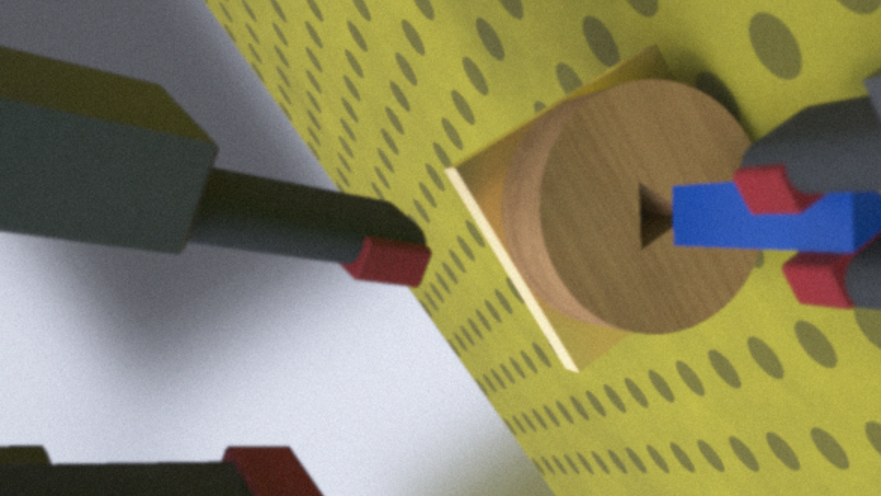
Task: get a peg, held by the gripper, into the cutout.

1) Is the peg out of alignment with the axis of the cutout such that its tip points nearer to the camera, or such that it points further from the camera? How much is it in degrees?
0 degrees
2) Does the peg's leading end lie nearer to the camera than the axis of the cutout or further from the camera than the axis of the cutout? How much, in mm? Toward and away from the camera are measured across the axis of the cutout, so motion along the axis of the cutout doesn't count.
0.2 mm nearer
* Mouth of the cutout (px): (657, 215)
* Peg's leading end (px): (688, 215)
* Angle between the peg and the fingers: 0 degrees
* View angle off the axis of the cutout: 27 degrees
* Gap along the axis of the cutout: 15.8 mm
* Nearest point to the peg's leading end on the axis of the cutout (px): (688, 214)
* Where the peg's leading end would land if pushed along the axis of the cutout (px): (656, 215)
